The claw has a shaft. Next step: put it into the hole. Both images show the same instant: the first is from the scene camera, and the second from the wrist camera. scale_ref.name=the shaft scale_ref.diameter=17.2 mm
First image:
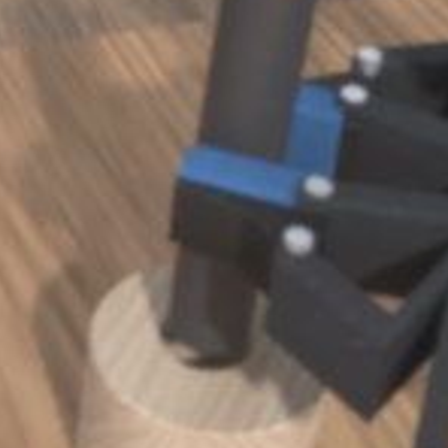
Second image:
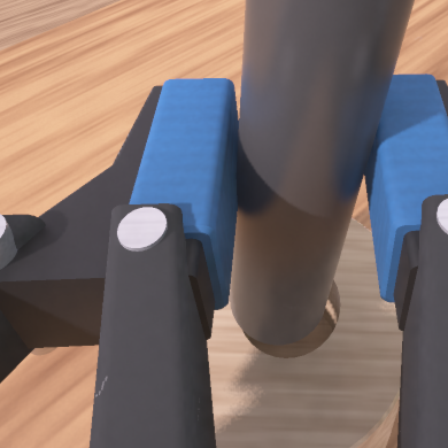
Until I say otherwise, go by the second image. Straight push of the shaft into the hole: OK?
No. Tilt the shaft's tail end 7.0° left, pivoting on its tip. Shift the shaft 2 mm right. Then guide it straight in.
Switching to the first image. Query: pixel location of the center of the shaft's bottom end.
(206, 330)
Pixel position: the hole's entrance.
(205, 336)
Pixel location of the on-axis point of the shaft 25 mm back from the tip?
(226, 222)
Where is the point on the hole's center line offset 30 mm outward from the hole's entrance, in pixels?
(225, 219)
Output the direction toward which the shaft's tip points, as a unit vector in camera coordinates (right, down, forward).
[-0.12, 0.91, 0.39]
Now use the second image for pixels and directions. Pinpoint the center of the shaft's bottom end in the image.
(278, 296)
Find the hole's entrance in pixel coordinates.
(289, 303)
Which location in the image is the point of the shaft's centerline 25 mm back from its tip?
(292, 215)
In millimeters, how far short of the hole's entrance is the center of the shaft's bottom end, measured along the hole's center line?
4 mm
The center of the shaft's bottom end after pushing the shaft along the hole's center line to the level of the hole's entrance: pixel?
(279, 305)
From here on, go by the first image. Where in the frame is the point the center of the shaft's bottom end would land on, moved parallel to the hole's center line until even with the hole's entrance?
(204, 343)
